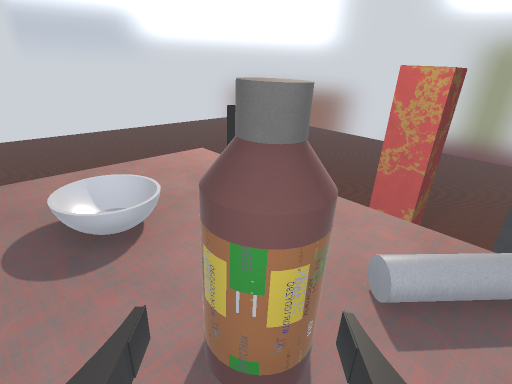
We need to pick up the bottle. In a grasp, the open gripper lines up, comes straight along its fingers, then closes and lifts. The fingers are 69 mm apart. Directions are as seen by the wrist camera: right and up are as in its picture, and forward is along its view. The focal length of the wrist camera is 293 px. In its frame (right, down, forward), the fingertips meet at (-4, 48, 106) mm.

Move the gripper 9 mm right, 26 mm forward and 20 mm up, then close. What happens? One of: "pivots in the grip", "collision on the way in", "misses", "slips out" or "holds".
holds

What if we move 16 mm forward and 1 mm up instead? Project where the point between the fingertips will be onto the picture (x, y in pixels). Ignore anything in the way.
(245, 304)

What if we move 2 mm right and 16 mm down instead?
(248, 369)

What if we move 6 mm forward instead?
(244, 318)

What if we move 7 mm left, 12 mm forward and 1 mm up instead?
(229, 307)
